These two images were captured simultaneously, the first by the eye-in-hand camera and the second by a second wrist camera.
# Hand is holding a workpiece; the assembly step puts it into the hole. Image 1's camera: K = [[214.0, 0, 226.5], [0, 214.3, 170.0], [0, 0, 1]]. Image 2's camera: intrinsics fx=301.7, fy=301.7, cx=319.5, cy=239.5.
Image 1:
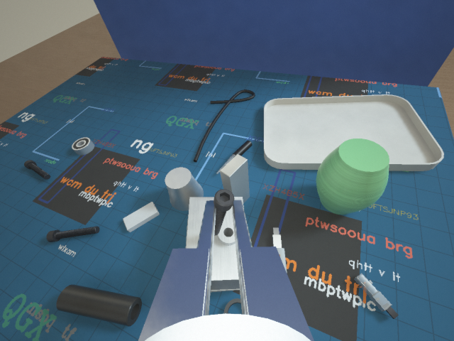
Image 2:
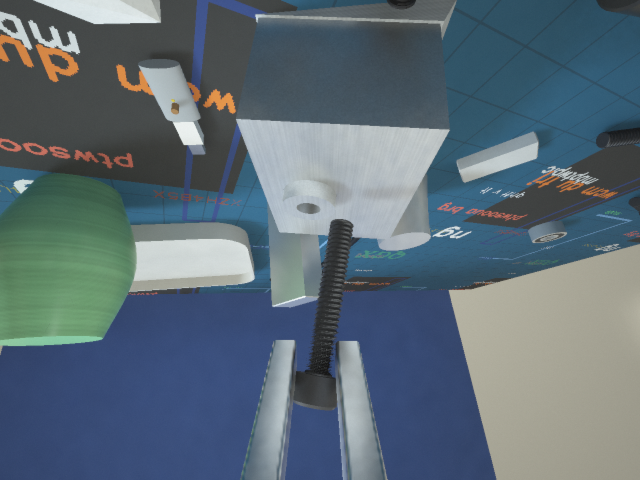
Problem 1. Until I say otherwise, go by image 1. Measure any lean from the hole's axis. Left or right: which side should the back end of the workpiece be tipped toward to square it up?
Left
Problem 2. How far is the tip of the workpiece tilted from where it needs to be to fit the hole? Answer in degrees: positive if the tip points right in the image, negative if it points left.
-5°
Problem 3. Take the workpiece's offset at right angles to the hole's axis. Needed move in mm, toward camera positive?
-3.5 mm
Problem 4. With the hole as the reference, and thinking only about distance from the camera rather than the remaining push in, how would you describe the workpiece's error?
Closer to the camera than the target
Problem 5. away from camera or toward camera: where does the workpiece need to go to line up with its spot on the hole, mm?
away from camera, 3.5 mm
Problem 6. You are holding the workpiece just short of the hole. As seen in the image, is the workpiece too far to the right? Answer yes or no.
No
